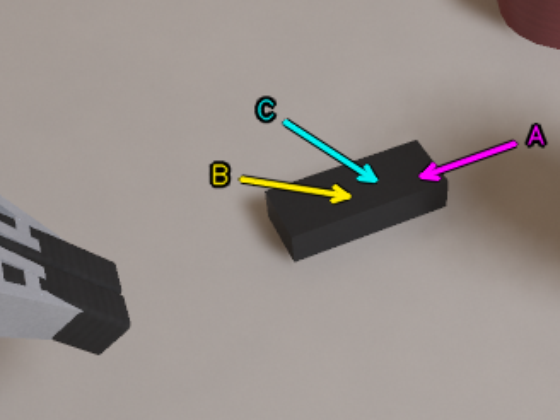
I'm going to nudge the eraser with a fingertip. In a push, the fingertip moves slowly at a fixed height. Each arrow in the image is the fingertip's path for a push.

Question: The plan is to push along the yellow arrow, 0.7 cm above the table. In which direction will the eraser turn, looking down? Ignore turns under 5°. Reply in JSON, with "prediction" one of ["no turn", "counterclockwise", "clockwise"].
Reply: {"prediction": "counterclockwise"}
